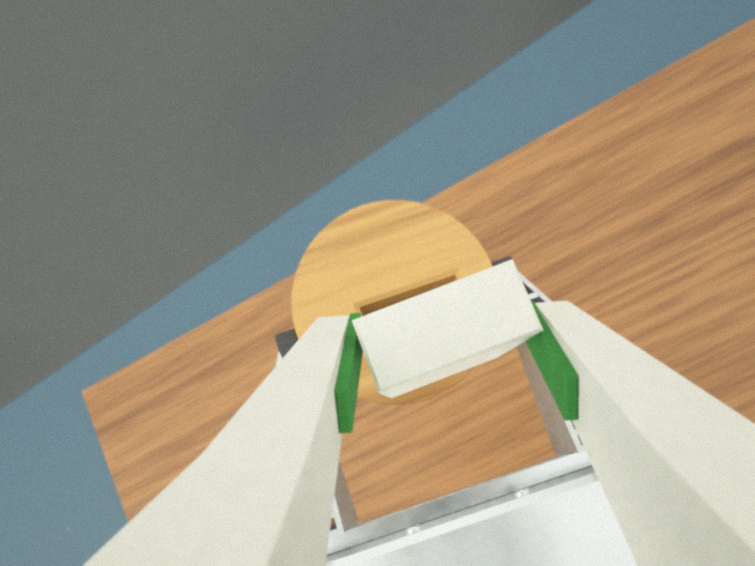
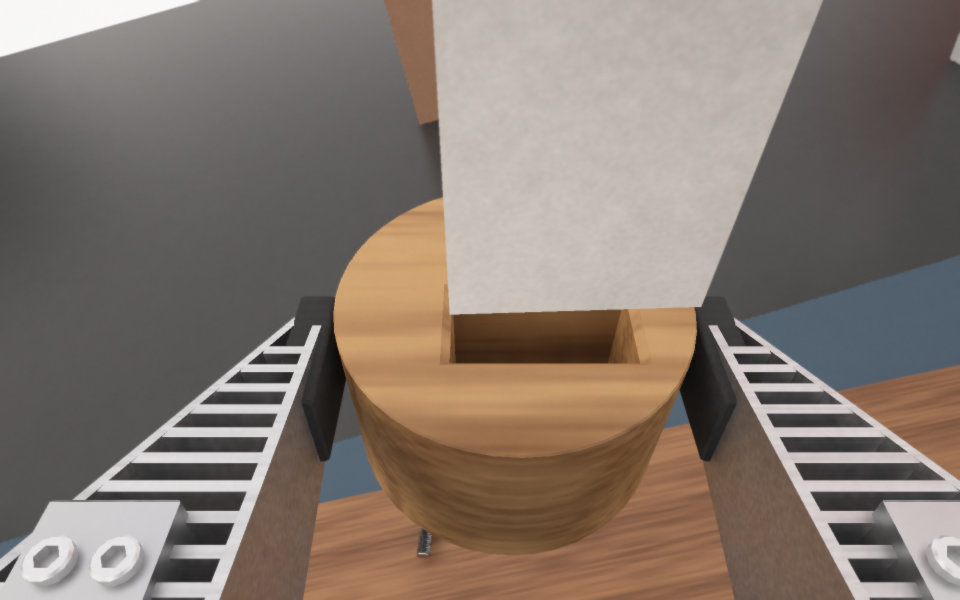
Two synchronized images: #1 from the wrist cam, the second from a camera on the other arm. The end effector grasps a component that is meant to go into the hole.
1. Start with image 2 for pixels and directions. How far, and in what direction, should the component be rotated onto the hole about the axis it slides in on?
2.3 degrees clockwise
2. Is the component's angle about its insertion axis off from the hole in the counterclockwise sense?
Yes.
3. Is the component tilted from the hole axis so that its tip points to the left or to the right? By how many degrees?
0.0°
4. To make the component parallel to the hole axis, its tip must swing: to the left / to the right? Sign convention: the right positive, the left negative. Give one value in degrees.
0.0
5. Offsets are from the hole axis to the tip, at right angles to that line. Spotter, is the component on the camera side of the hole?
Yes
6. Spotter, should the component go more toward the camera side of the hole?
No
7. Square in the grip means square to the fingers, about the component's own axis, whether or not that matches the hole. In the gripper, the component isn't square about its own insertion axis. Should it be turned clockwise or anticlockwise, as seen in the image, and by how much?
clockwise, 17.3°
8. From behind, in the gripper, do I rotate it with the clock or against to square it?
with
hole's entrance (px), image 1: (415, 313)
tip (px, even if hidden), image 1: (435, 354)
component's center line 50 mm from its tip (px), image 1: (442, 335)
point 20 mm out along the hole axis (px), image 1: (415, 304)
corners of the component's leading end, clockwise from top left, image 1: (376, 352), (476, 314), (493, 356), (393, 395)
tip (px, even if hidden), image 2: (567, 274)
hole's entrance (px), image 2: (542, 322)
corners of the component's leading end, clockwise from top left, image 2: (453, 245), (668, 239), (693, 306), (454, 313)
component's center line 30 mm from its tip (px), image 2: (599, 62)
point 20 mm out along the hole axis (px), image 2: (551, 243)
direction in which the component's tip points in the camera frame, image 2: [0.00, 0.68, 0.74]
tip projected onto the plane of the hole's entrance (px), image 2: (549, 398)
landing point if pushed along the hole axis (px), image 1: (432, 362)
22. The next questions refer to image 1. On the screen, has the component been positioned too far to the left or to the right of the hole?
It has been positioned too far to the right.
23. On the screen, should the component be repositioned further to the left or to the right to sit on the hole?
It should be repositioned further to the left.
